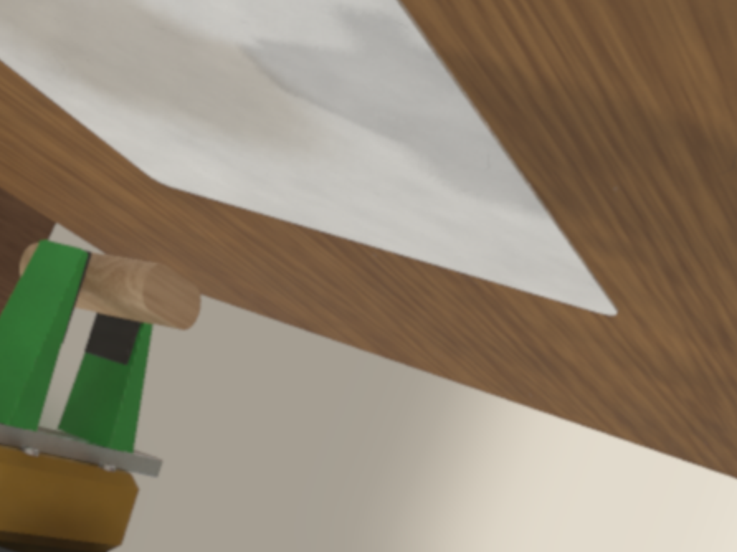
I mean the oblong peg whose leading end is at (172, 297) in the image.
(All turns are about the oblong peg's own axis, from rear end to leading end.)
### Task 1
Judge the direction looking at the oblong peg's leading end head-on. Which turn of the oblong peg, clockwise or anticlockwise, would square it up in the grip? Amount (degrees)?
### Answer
anticlockwise, 6.5 degrees
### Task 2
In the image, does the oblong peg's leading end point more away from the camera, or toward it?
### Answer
toward
